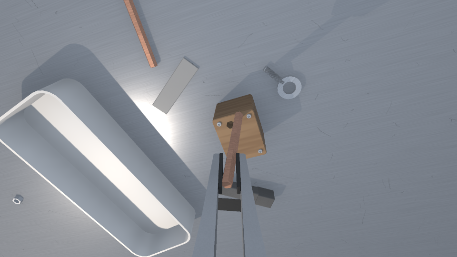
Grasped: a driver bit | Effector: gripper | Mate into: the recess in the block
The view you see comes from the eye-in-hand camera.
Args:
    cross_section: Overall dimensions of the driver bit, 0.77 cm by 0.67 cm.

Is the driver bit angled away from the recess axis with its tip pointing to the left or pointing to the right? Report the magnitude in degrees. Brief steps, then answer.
Tip at [238, 114]
50 mm back along its center line: [232, 154]
If it were straight, that would be at [238, 145]
The difference has a component of 5.5 px to the left
At about 1.42 px/mm, that's 5.5 / 1.42 = 3.9 mm
Its rear end leans asin(3.9 / 50) = 4° that way, so its tip points to the right
So: Right, 4°
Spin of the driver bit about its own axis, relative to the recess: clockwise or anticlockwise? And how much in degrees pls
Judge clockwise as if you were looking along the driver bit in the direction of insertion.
Can't tell exactly from this view: probably between 8° clockwise and 23° anticlockwise. I'd look again from closer, or from another side.
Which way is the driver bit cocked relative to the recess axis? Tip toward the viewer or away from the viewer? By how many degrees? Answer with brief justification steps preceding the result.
If it were straight, the driver bit would be seen about 25° from end-on
It's seen about 35° from end-on
Its rear end leans 35 - 25 = 10° away from the viewer, so its tip points toward the viewer
So: Toward, 10°
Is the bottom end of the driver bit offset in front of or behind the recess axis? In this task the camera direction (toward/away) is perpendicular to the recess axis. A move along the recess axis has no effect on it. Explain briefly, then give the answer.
Tip at [238, 114], recess at [230, 124]
Gap along the axis ≈ 0.7 mm
Pushed straight in, it lands at [238, 114]
Its miss has a component of 10.9 px toward the viewer
Scale that way ≈ 1.0 px/mm
Offset = 10.9 / 1.0 = 10.9 mm
So: In front
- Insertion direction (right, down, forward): [0.05, -0.47, 0.88]
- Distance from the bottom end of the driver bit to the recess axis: 12.8 mm
